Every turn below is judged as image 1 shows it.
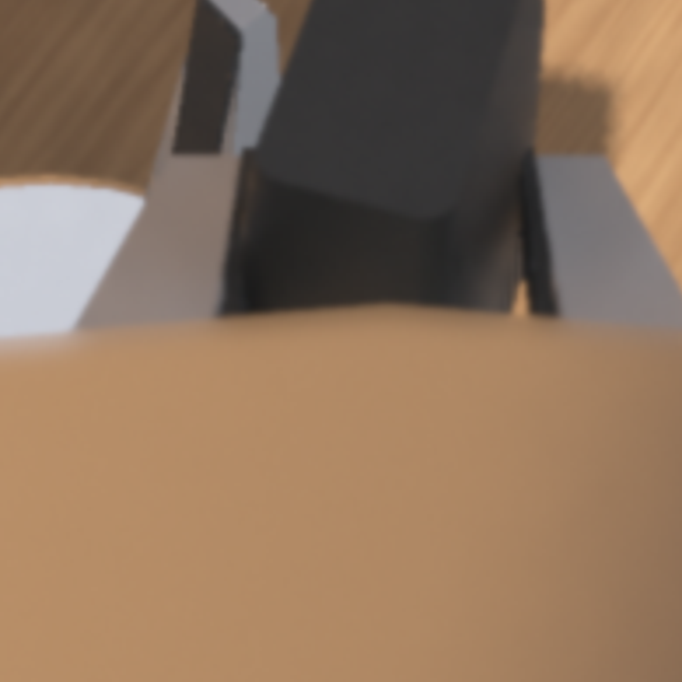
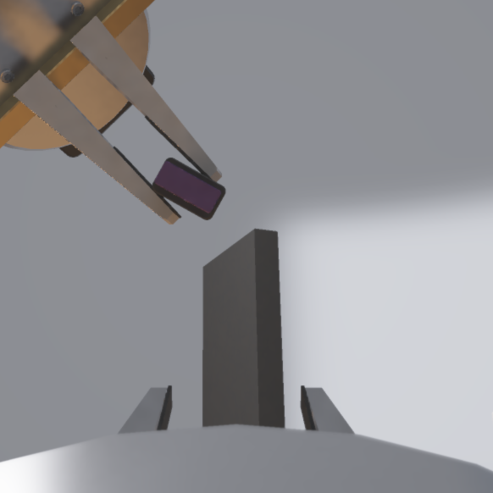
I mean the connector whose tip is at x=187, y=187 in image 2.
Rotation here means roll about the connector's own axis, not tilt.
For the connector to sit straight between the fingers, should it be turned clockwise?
no

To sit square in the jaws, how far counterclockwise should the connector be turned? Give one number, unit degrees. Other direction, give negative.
17
